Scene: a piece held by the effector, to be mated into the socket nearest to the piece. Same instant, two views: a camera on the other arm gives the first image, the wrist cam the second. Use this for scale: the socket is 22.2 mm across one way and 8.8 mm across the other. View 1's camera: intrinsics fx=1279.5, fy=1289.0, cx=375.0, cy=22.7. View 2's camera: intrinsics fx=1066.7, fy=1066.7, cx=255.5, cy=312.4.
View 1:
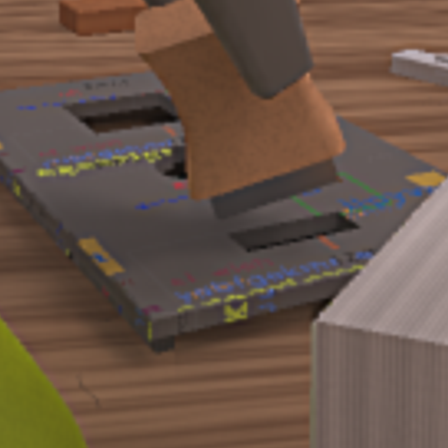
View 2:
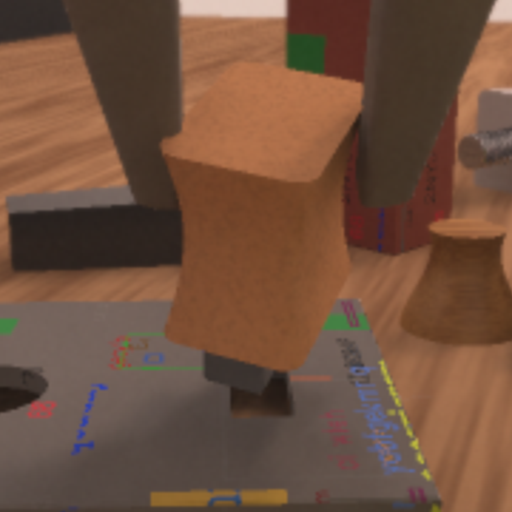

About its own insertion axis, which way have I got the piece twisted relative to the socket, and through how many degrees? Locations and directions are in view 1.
Clockwise, through 21.7 degrees.
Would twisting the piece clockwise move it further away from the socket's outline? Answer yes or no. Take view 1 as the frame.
Yes
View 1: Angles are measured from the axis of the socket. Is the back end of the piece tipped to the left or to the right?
left
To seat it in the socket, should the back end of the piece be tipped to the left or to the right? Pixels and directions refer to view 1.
right
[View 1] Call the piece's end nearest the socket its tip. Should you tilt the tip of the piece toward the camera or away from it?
toward
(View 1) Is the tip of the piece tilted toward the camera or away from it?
away
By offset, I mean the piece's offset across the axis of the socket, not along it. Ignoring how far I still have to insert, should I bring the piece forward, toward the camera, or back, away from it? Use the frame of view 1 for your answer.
I should bring it back.
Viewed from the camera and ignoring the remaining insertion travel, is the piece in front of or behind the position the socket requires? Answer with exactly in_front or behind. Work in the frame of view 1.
in_front
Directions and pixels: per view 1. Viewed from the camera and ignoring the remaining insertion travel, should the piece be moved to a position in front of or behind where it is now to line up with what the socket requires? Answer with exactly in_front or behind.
behind
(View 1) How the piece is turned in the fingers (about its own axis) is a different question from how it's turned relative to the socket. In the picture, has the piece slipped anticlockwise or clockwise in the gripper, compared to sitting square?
clockwise
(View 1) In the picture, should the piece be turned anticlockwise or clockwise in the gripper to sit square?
anticlockwise
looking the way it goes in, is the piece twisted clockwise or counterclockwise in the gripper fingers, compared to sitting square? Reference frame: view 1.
clockwise
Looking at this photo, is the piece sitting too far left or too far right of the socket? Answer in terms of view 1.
It's sitting too far left.
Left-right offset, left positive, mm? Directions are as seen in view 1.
3 mm
